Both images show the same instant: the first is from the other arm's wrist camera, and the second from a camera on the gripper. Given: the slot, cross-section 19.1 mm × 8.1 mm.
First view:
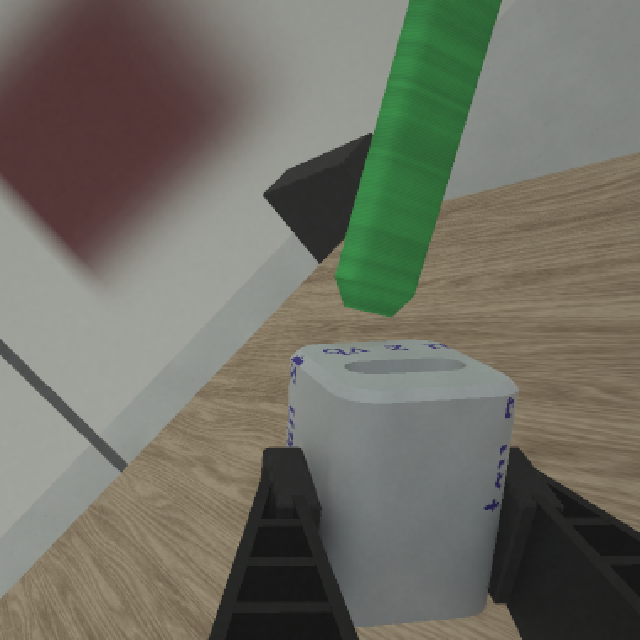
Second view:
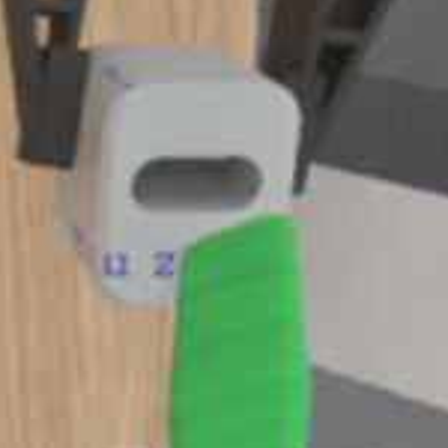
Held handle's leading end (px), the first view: [368, 312]
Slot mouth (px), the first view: [404, 365]
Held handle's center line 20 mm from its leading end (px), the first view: [405, 180]
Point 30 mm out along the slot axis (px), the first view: [424, 158]
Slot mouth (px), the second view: [196, 184]
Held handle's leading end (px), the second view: [237, 235]
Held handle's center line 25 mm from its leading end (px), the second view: [237, 302]
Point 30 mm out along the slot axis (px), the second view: [254, 240]
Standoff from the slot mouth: 8 mm
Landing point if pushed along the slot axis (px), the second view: [223, 221]
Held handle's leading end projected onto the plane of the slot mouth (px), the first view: [364, 358]
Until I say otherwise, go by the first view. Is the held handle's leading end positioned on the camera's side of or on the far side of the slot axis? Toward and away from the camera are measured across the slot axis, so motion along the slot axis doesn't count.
Far side
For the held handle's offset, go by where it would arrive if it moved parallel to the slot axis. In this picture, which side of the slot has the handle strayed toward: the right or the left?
It has strayed toward the left.
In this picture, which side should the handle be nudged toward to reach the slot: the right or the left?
It should be nudged toward the right.
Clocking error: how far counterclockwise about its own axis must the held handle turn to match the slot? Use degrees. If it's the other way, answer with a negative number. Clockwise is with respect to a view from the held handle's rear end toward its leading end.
-25
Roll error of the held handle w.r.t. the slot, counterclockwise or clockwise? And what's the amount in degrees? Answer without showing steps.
25 deg counterclockwise
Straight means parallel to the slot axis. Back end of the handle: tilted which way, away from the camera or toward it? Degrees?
Away from the camera, 10°
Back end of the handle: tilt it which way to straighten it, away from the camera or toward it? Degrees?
Toward the camera, 10°
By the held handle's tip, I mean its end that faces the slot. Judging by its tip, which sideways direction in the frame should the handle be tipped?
Right
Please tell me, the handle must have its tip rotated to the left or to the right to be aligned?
To the right.
